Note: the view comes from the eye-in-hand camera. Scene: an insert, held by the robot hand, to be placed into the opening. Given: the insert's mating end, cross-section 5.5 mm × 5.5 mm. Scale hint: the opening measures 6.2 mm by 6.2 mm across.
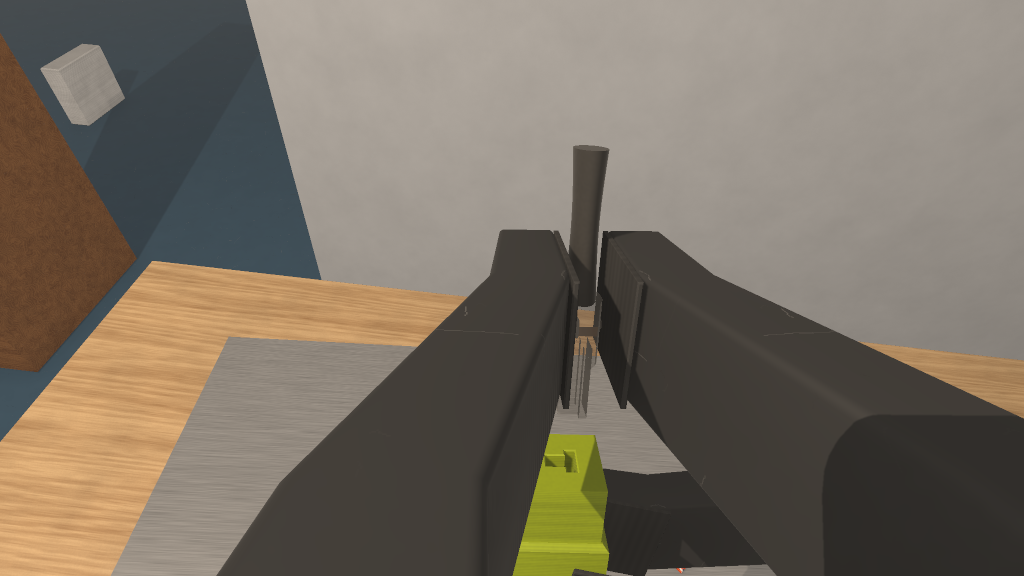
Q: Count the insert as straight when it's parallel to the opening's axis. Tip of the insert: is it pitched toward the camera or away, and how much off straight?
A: Toward, 4°
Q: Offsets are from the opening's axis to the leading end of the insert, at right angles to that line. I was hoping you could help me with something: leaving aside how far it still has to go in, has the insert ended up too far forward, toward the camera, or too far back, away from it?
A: back
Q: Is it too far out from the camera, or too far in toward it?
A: Too far out from the camera, 4.9 mm.
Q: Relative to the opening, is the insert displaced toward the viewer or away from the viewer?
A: Away from the viewer
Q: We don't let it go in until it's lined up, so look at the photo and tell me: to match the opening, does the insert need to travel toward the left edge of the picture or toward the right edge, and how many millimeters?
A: Toward the left edge, 1.0 mm
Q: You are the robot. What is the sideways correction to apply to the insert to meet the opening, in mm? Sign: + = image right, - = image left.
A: -1.0 mm
